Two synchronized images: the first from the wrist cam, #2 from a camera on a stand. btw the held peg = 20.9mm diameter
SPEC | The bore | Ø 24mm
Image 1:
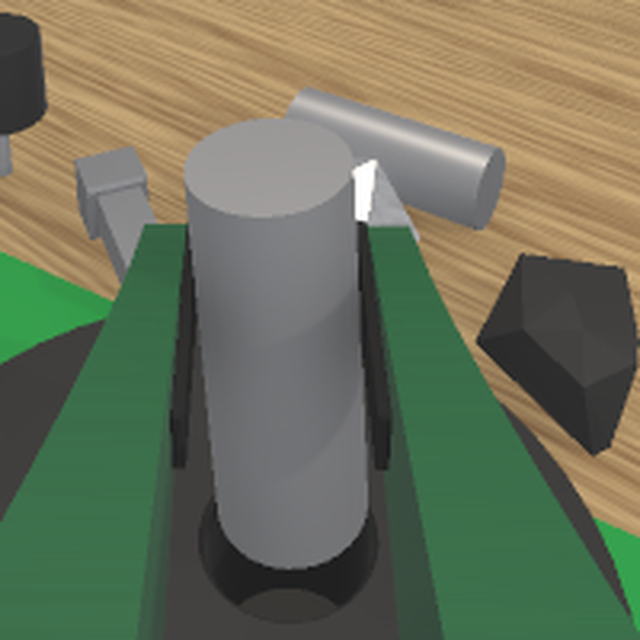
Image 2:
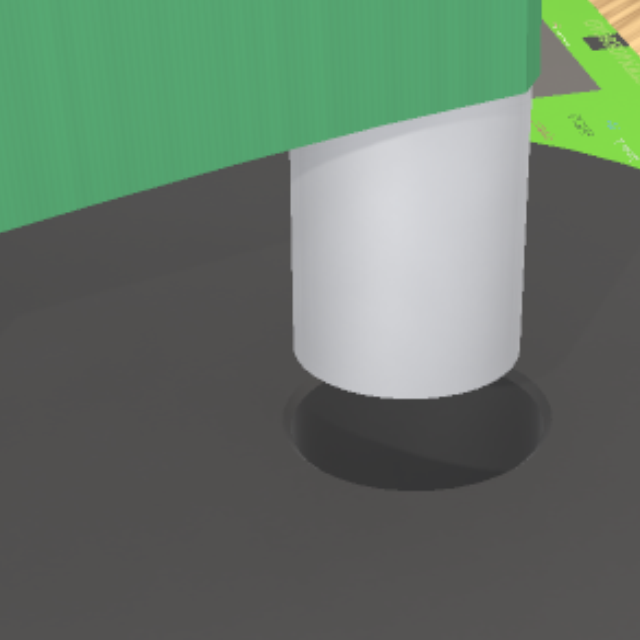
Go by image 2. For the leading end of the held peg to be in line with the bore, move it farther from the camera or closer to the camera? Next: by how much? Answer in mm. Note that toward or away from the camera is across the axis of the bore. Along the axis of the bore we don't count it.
0.6 mm farther

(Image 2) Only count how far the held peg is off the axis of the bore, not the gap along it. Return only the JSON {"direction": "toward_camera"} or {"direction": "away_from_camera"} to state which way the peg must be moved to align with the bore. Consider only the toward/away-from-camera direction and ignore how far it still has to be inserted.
{"direction": "away_from_camera"}

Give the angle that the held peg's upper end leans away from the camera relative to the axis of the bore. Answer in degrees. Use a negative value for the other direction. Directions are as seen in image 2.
3.0

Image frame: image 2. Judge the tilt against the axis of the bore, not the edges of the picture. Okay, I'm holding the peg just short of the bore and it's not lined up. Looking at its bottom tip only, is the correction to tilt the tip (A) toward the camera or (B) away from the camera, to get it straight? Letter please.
B

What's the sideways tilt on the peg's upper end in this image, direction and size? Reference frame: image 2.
Right, 1.6°

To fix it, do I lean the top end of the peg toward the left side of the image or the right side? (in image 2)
Left side

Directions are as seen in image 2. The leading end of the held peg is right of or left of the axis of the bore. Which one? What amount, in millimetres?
0.9 mm left

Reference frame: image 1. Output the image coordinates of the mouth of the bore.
(288, 535)

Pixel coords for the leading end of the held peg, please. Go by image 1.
(292, 499)

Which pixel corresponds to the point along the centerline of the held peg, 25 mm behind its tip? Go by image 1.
(282, 355)

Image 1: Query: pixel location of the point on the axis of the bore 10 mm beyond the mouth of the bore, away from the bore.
(287, 483)

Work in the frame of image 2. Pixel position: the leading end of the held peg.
(406, 344)

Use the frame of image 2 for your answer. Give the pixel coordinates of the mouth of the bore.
(417, 415)

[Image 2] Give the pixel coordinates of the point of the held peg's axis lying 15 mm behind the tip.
(408, 191)

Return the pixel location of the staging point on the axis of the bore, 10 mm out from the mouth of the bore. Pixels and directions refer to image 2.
(415, 322)

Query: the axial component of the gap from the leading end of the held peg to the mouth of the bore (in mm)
8.0

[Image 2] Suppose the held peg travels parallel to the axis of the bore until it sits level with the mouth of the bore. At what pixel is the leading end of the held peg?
(407, 419)

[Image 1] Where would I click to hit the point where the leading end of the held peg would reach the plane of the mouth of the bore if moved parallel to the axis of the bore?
(292, 541)

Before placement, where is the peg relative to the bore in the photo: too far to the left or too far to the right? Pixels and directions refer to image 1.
It's too far to the right.
